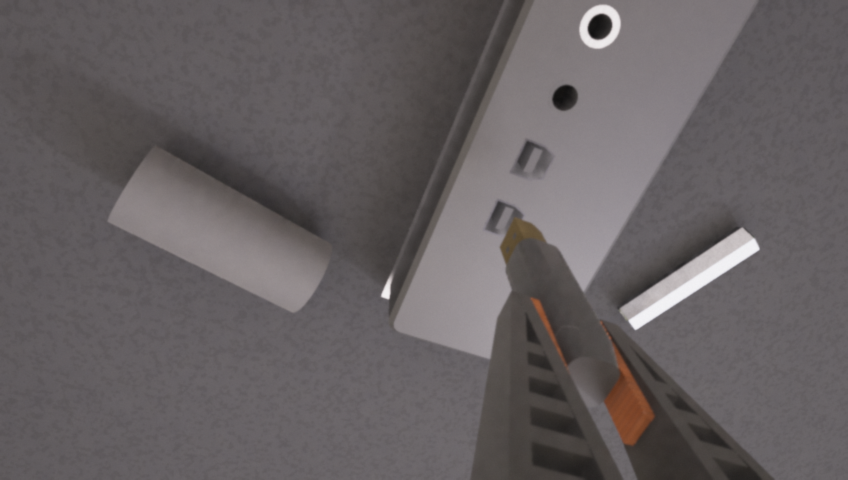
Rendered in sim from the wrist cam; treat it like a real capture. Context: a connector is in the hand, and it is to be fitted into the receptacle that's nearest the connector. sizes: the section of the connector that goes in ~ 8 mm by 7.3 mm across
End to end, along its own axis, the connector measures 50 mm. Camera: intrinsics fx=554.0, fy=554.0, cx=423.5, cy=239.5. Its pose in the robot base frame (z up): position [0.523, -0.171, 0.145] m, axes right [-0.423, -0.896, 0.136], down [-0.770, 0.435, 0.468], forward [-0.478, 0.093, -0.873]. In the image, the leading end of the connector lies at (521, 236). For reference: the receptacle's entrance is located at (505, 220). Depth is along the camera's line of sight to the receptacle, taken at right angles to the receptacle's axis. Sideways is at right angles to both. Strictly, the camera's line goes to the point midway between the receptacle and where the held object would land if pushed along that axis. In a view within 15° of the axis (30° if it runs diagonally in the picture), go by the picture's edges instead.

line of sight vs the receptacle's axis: 26°
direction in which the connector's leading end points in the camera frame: [-0.04, -0.44, 0.90]
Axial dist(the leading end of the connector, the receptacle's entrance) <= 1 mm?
no
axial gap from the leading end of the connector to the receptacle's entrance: 16.0 mm
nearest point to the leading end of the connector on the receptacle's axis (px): (516, 248)
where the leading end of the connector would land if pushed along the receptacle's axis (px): (508, 209)
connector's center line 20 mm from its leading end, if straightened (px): (541, 281)
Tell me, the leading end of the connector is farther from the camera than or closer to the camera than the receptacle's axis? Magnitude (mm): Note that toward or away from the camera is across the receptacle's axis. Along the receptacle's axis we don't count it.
2.3 mm closer
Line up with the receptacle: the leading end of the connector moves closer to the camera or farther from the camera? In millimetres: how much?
2.3 mm farther
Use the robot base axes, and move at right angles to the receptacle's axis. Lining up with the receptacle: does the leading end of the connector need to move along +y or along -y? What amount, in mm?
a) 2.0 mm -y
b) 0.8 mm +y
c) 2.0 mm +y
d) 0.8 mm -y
c
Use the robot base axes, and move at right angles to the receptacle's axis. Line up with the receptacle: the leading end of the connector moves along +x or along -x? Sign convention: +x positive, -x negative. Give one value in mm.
-2.3
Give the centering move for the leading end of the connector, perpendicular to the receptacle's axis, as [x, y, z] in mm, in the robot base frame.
[-2.3, 2.0, 0.0]
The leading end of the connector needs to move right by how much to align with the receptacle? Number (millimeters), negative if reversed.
-1.9
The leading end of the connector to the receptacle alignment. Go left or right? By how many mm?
1.9 mm left
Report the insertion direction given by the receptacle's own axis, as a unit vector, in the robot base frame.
[-0.08, -0.07, -0.99]
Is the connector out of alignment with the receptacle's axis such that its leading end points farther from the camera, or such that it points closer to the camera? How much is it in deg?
0°
